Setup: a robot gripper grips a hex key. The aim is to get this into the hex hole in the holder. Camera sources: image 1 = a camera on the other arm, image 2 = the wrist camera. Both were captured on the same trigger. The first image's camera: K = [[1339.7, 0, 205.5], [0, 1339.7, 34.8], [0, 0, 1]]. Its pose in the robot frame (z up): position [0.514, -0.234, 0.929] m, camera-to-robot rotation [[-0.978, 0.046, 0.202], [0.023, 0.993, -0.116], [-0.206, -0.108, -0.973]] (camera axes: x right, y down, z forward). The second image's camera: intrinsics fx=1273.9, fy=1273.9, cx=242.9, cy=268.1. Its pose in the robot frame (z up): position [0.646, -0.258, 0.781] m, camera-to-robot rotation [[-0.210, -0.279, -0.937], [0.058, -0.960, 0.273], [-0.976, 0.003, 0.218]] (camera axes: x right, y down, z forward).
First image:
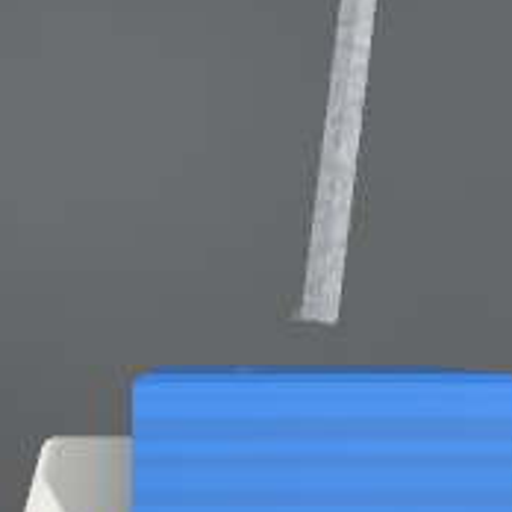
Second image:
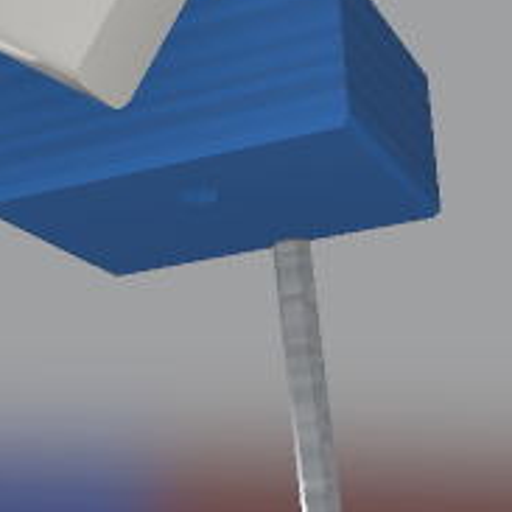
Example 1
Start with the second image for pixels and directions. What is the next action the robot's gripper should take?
Swing the hex key's tail end 3.1° left and 7.6° toward the camera, pivoting on its tip. Twist it 2.9° counterclockwise, as seen from its tail end. Move the hex key 8.4 mm left and 3.3 mm toward the camera. Then guide it straight in.
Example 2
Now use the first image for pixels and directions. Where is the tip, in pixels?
[318, 323]
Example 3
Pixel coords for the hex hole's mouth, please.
[252, 368]
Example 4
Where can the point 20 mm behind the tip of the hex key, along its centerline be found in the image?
[344, 112]
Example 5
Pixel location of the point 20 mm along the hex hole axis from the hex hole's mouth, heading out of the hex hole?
[250, 140]
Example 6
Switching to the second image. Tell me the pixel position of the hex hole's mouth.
[199, 196]
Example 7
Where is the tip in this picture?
[290, 241]
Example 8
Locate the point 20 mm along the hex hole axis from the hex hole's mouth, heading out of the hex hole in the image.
[208, 404]
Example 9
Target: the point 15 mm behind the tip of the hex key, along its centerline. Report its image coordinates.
[308, 396]
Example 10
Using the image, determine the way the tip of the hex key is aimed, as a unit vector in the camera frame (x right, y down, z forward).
[-0.11, -0.98, 0.17]
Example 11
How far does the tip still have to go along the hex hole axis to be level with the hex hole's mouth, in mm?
3.9 mm
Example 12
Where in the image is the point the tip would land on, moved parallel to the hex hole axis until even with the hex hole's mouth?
[288, 203]
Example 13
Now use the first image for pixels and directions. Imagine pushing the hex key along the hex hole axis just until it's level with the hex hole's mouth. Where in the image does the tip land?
[319, 366]
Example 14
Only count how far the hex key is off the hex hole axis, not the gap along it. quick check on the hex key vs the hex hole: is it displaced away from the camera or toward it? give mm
away from the camera, 6.8 mm
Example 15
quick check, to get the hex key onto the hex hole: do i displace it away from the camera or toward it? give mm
toward the camera, 6.8 mm
